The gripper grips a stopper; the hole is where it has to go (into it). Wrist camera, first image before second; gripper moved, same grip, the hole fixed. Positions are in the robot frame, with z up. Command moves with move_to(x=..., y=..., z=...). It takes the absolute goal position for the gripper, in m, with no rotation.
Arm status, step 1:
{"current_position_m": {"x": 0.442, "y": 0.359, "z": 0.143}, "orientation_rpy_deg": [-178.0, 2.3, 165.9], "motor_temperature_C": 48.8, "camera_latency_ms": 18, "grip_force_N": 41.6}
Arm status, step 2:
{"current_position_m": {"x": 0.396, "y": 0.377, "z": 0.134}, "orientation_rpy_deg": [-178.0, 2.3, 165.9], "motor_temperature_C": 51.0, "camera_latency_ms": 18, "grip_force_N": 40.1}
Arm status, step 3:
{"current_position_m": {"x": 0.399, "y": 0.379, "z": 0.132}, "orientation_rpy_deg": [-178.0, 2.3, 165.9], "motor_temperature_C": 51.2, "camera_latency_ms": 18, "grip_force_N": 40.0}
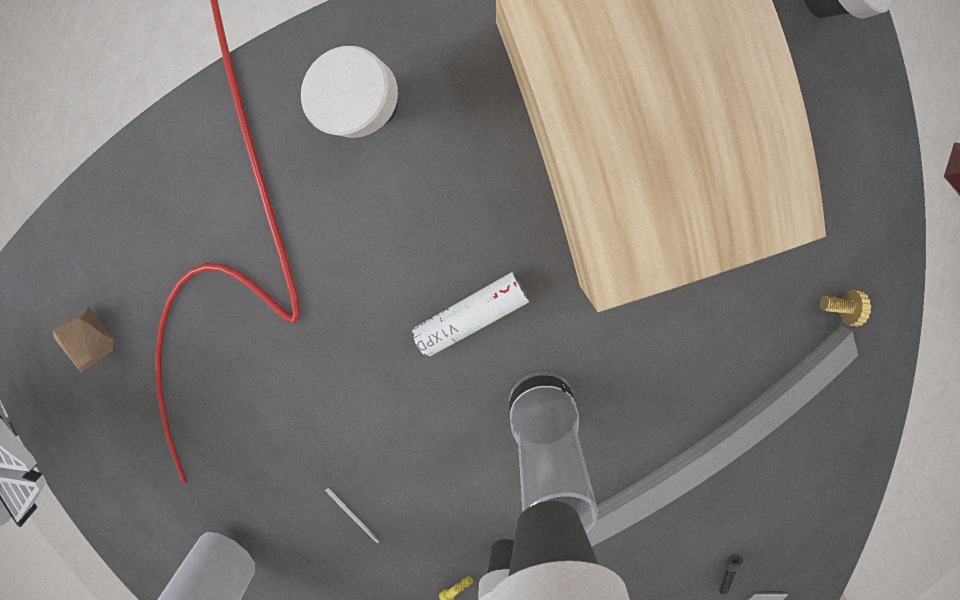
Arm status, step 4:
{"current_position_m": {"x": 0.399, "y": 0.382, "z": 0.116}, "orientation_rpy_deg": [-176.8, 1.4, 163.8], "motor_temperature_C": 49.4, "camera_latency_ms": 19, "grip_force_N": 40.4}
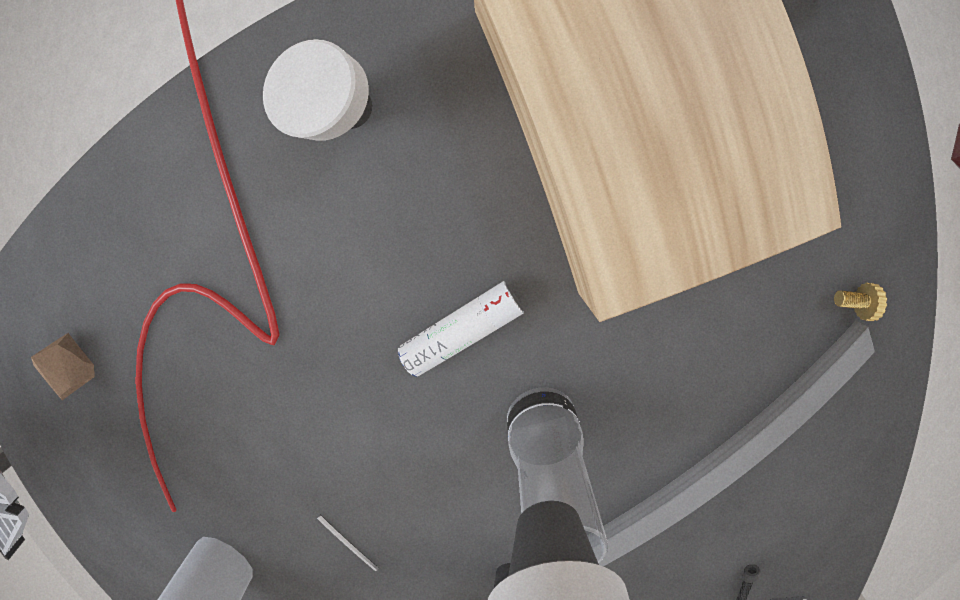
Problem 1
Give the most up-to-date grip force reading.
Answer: 40.4 N
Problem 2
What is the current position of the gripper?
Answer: {"x": 0.399, "y": 0.382, "z": 0.116}
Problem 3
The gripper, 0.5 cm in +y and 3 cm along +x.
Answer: move_to(x=0.429, y=0.387, z=0.116)
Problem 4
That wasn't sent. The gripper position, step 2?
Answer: {"x": 0.396, "y": 0.377, "z": 0.134}
